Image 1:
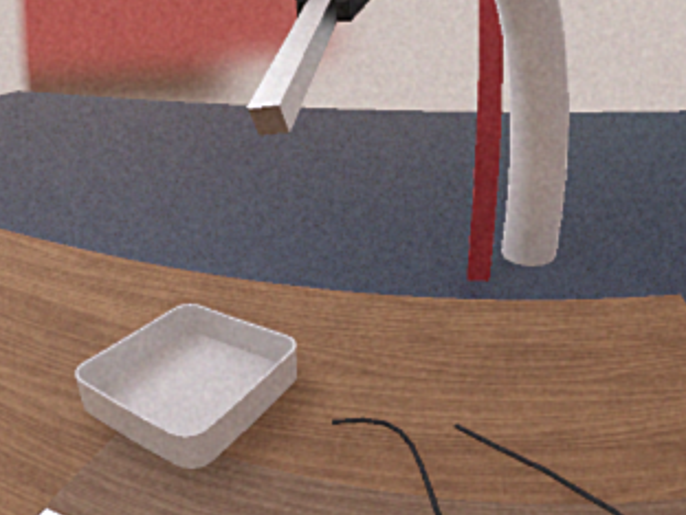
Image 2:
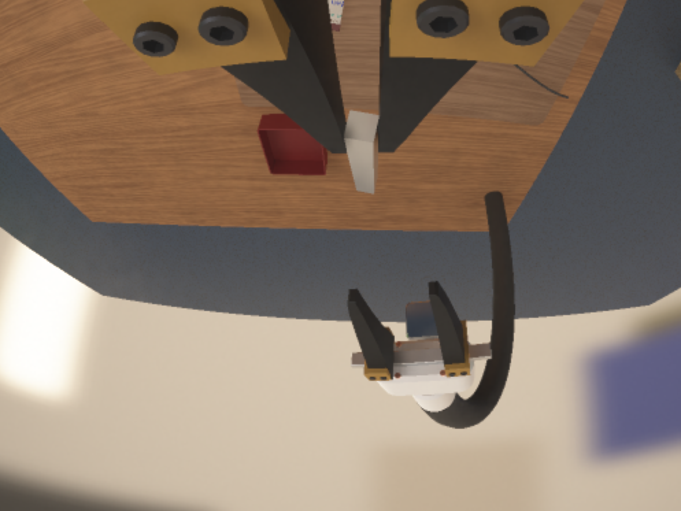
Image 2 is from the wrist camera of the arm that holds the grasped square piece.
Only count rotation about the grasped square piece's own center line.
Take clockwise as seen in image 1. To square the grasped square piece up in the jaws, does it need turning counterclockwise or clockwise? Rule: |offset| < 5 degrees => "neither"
clockwise
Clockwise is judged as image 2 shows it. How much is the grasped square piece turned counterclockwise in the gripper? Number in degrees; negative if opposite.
-11
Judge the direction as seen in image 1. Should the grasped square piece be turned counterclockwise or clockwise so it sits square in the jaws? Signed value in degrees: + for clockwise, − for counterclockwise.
11
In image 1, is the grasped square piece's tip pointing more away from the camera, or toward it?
toward
